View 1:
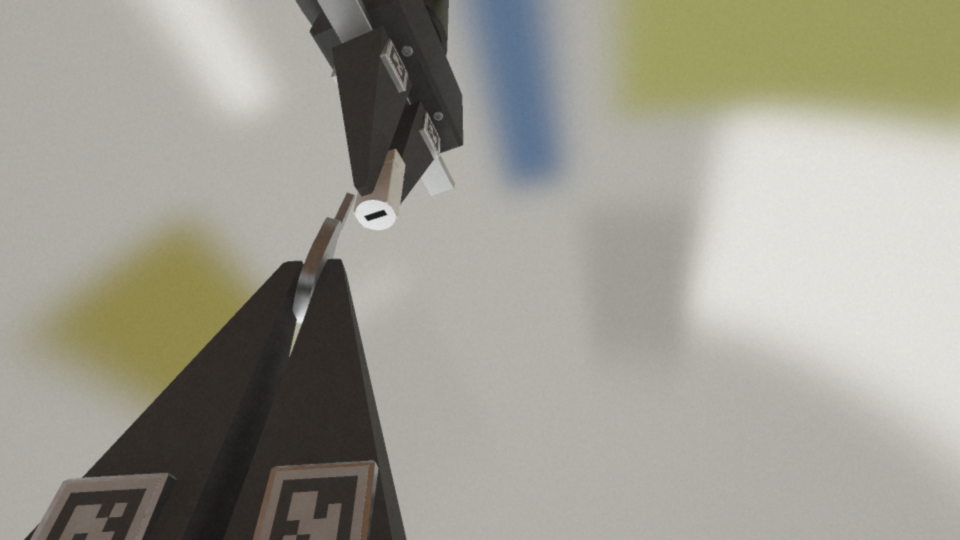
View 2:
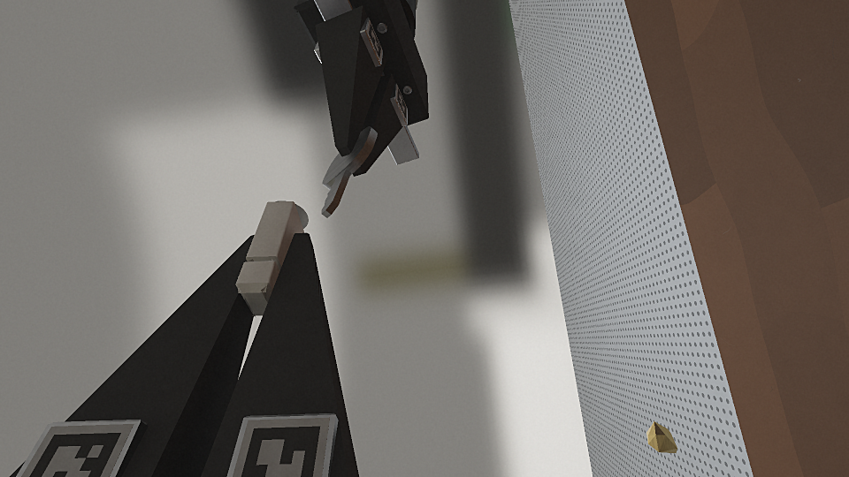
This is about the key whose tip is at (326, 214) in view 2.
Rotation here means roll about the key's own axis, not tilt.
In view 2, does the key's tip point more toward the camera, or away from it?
Toward
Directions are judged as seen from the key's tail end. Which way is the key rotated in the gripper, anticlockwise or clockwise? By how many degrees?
24 degrees clockwise
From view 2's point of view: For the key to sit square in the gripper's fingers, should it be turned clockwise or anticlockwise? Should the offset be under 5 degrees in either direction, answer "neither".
Clockwise
